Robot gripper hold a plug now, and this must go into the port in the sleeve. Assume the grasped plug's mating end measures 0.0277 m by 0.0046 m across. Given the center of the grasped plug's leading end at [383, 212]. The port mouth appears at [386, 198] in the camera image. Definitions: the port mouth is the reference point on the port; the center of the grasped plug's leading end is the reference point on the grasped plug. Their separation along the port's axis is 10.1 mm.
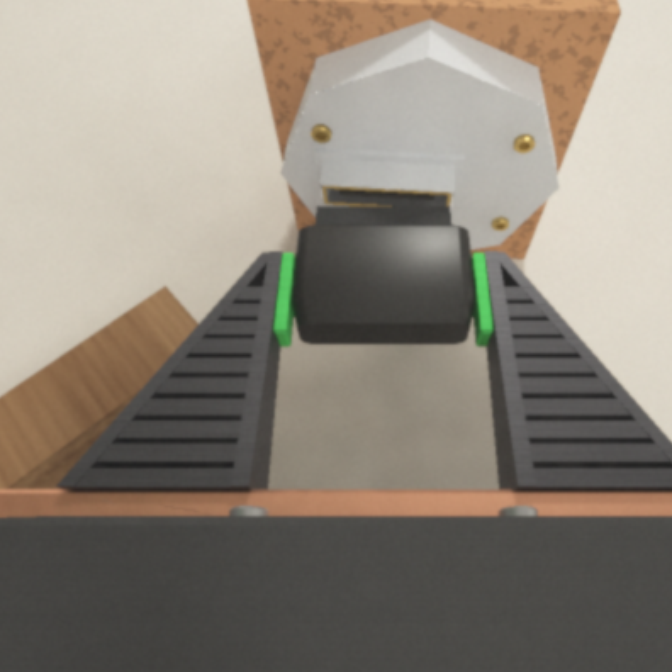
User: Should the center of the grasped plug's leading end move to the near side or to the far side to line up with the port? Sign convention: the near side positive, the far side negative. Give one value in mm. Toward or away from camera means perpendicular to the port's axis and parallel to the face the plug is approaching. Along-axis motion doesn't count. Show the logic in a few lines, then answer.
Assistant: Leading end at [383, 212], port at [386, 198]
Gap along the axis ≈ 10.1 mm
Pushed straight in, it lands at [386, 176]
Its miss has a component of 21.8 px to the near side
Scale that way ≈ 3.0 px/mm
Offset = 21.8 / 3.0 = 7.3 mm
Final answer: -7.3
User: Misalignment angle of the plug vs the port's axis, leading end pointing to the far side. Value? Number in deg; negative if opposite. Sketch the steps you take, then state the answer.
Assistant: If it were straight, the plug would be seen about 51° from end-on
It's seen about 50° from end-on
Its rear end leans 51 - 50 = 1° to the near side, so its leading end points to the far side
Final answer: 1
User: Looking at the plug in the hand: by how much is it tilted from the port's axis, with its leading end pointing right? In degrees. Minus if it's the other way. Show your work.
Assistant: Leading end at [383, 212]
20 mm back along its center line: [383, 293]
If it were straight, that would be at [376, 293]
The difference has a component of 7.3 px right
At about 5.21 px/mm, that's 7.3 / 5.21 = 1.4 mm
Its rear end leans asin(1.4 / 20) = 4° that way, so its leading end points left
Final answer: -4
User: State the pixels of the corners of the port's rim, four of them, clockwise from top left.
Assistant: [325, 188], [448, 194], [446, 208], [327, 202]
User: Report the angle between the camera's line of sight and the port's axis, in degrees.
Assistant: 49
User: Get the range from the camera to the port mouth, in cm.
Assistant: 12.8 cm
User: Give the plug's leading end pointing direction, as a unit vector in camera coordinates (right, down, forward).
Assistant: [0.00, -0.86, 0.52]
